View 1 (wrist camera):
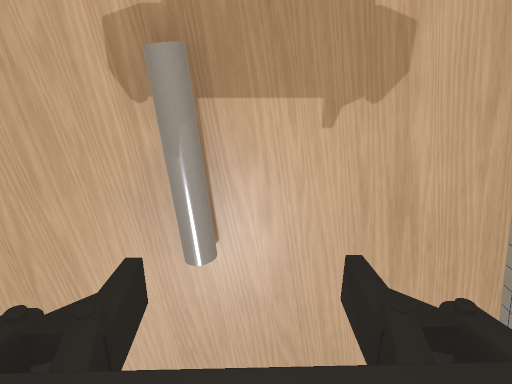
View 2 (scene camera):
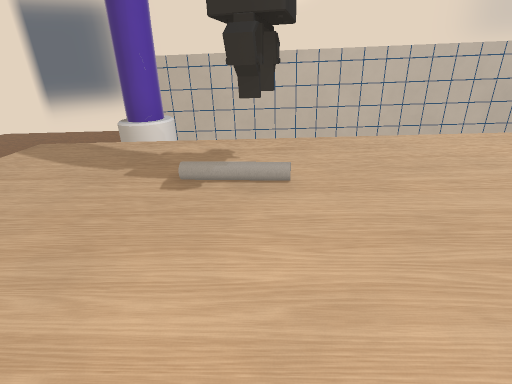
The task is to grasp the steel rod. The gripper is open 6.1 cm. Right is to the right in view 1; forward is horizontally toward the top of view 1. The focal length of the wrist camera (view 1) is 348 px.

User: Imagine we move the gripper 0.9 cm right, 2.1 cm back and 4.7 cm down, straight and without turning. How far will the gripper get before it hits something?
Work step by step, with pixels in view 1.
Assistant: Path of the gripper's tip: (245, 279) to (265, 254)
Height above the table: 7.3 cm to 2.5 cm
Nothing is in the way.
Answer: All the way

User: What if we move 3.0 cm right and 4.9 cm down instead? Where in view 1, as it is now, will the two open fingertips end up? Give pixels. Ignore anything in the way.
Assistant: (243, 212) and (380, 211)

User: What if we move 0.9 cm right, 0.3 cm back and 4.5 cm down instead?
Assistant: (194, 224) and (335, 222)

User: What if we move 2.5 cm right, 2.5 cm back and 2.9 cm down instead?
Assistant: (233, 288) and (379, 286)

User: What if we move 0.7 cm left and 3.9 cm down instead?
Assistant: (152, 223) and (300, 222)

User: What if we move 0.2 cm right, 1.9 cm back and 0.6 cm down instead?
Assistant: (161, 316) and (339, 313)

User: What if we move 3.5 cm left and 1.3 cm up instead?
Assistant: (1, 312) and (228, 308)
